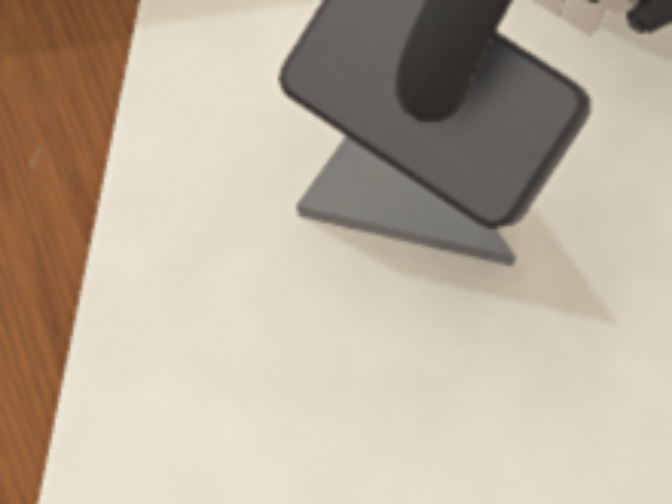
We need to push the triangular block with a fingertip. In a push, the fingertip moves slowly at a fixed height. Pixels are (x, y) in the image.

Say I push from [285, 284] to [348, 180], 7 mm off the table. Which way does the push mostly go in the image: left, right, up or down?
up

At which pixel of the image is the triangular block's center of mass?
[399, 184]

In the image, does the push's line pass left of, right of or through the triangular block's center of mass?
Left of it

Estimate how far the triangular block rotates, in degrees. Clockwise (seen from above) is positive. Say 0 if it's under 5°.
37
